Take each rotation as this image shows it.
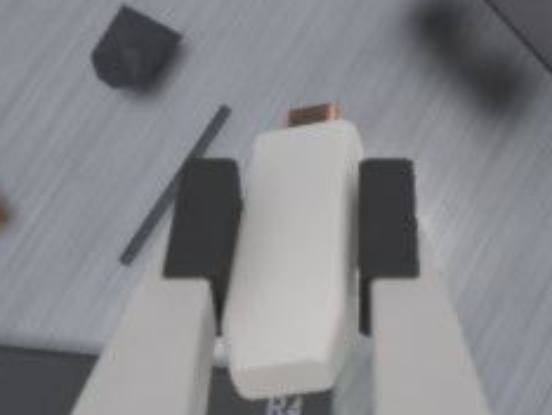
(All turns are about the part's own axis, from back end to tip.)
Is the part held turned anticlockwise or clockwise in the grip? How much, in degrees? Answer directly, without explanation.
anticlockwise, 15 degrees
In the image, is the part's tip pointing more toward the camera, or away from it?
away
